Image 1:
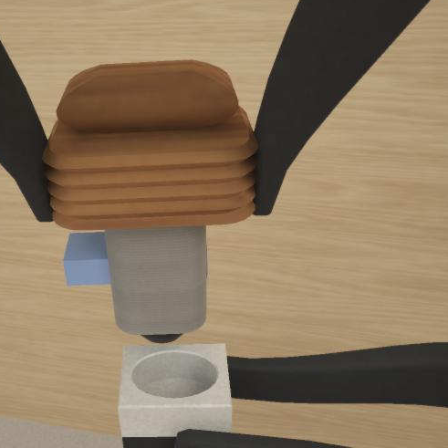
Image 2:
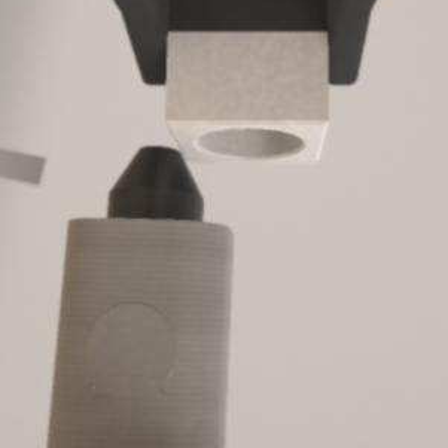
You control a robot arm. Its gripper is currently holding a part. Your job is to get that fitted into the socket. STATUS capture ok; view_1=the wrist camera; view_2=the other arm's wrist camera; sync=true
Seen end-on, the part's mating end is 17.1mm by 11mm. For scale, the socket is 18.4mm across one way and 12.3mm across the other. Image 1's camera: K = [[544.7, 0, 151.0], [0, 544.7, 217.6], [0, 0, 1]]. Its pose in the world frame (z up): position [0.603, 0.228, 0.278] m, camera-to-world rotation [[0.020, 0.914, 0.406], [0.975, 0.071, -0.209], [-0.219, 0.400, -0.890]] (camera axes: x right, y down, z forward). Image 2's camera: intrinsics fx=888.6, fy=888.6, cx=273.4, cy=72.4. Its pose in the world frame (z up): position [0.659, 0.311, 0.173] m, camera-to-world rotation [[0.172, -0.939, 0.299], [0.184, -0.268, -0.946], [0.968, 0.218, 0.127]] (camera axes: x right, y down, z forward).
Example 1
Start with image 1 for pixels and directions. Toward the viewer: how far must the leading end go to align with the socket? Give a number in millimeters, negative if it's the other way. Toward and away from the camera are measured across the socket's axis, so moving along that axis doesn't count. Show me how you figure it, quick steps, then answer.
Image 1: leading end at (162, 335), socket at (174, 372)
Image 2: leading end at (160, 152), socket at (249, 145)
Let g be the gap along the axis, d the offset away from image 1's camera, and s the offset to the right in image 1
s ≈ -2.2 mm
In image 1 it looks 8.4 mm out along the axis: 0.65 g + 0.76 d + 0.01 s = 8.4
In image 2 it looks 0.8 mm out along the axis: 0.98 g + 0.01 d - 0.19 s = 0.8
Solving: g = 0.3 mm, d = 10.8 mm
Answer: +10.8

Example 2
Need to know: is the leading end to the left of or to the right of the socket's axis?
left

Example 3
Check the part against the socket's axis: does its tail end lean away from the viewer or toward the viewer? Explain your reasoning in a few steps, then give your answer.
If it were straight, the part would be seen about 44° from end-on
It's seen about 46° from end-on
Its tail end leans 46 - 44 = 2° away from the viewer, so its leading end points toward the viewer
Answer: away
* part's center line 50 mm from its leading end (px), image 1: (150, 136)
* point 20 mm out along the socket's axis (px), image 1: (170, 304)
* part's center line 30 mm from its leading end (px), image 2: (142, 420)
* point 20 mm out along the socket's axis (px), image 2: (248, 323)
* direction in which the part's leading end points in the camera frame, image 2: [0.03, -0.96, 0.27]
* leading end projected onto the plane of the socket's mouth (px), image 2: (160, 150)
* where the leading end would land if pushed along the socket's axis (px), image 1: (162, 336)

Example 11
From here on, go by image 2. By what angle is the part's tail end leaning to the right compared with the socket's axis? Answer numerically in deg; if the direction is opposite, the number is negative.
-2

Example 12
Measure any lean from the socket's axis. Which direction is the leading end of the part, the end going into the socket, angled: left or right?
right
